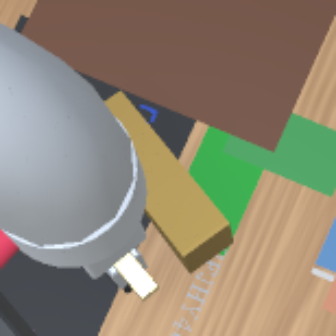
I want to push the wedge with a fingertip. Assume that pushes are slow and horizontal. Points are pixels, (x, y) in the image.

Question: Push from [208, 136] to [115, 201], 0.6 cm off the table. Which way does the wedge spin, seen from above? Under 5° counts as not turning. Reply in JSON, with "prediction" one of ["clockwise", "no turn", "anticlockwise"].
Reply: {"prediction": "anticlockwise"}

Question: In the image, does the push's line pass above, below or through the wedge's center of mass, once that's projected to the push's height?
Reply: Above it

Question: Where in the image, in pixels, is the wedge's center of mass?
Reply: [169, 197]

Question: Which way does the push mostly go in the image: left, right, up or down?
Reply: left
